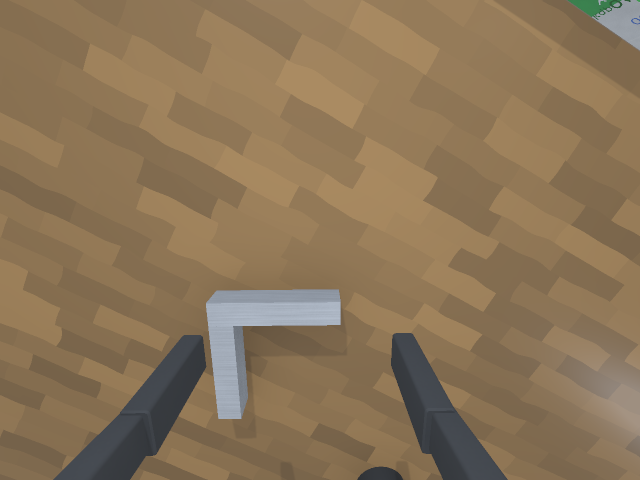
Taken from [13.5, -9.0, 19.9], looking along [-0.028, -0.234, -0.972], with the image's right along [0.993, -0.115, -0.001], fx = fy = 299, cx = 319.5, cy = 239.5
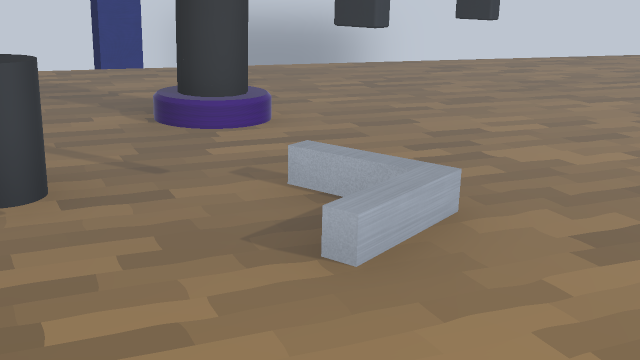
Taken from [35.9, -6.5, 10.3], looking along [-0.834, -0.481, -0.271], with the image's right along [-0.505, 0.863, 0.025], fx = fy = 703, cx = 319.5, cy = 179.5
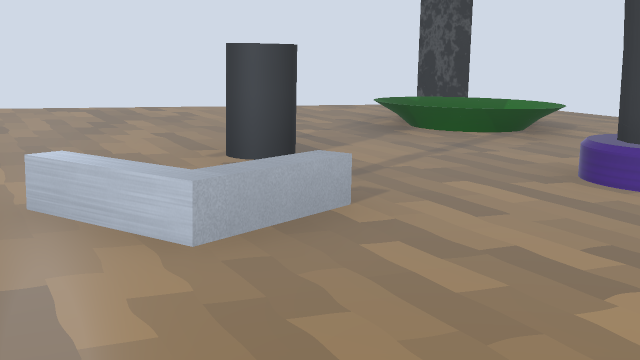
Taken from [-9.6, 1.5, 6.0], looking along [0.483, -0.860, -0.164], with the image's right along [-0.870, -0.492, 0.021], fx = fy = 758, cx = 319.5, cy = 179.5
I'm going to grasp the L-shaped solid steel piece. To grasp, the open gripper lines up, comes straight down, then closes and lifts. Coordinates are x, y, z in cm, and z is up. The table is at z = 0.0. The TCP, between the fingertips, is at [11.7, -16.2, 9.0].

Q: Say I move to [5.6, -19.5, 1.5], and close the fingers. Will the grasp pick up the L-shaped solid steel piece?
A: Yes.
